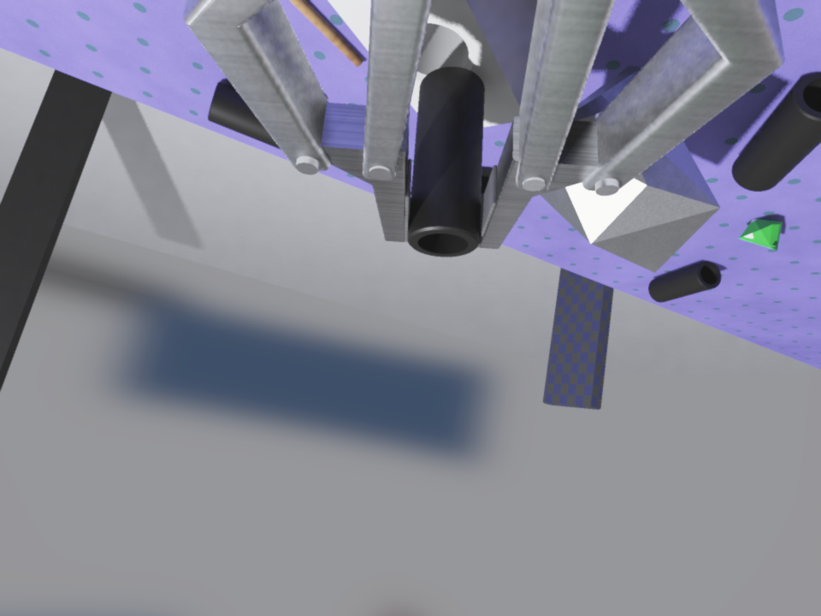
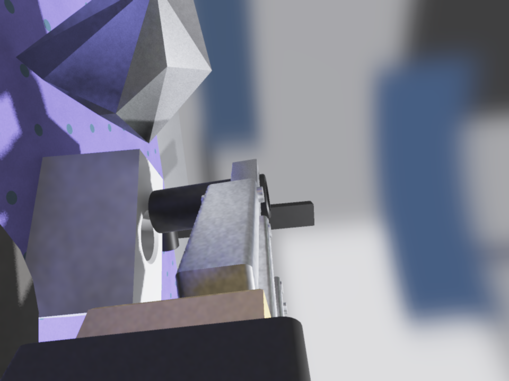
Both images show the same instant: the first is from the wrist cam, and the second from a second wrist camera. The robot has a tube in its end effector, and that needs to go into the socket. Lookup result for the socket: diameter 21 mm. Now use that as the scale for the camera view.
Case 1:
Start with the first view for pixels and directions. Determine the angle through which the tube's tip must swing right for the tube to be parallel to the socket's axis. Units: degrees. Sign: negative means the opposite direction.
6.6
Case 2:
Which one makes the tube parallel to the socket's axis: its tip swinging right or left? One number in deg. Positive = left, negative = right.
-6.6
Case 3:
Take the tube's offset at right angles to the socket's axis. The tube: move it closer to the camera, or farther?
Closer
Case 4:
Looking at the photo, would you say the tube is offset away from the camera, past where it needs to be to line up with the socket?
Yes
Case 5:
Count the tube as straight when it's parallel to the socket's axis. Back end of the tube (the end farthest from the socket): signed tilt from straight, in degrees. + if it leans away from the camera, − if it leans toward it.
-3.9°
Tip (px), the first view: (451, 91)
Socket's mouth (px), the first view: (432, 56)
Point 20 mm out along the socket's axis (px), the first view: (419, 116)
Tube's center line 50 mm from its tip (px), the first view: (443, 242)
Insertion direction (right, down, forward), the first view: [0.19, -0.96, 0.21]
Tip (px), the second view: (158, 211)
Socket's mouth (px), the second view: (150, 236)
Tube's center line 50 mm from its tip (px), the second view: (266, 195)
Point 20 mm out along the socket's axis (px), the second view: (194, 232)
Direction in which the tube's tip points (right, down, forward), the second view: [-0.98, 0.15, 0.10]
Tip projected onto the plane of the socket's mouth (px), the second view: (149, 212)
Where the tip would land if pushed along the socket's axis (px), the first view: (454, 79)
